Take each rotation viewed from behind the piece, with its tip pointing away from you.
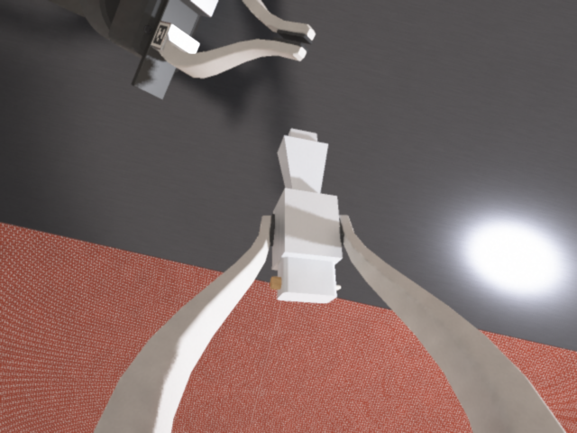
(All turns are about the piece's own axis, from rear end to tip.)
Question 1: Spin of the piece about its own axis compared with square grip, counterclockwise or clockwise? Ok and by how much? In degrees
clockwise, 16.6°
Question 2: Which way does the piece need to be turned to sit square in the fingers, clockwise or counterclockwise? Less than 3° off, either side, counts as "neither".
counterclockwise
